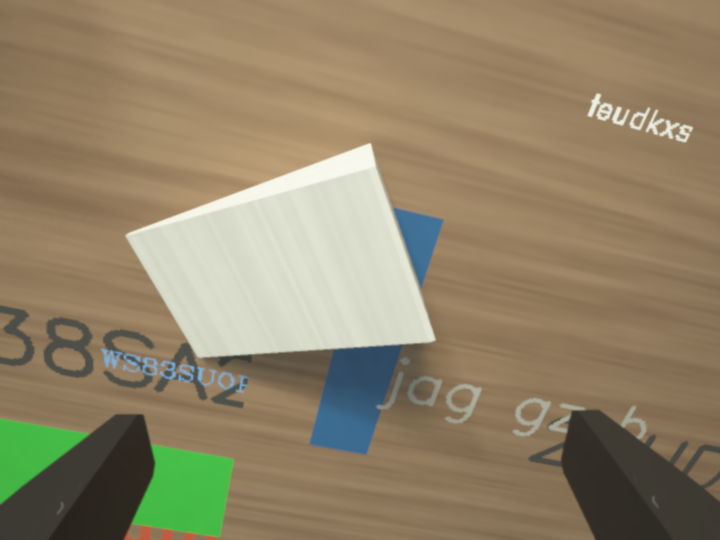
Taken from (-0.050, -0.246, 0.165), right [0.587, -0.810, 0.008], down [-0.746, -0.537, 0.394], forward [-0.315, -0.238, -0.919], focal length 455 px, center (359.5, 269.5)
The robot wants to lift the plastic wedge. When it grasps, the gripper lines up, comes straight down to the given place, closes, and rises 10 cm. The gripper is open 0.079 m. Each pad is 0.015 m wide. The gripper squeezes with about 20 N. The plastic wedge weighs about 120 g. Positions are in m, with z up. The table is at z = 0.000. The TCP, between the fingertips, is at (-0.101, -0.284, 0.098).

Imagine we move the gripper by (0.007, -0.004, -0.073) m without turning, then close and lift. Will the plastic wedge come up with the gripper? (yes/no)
no
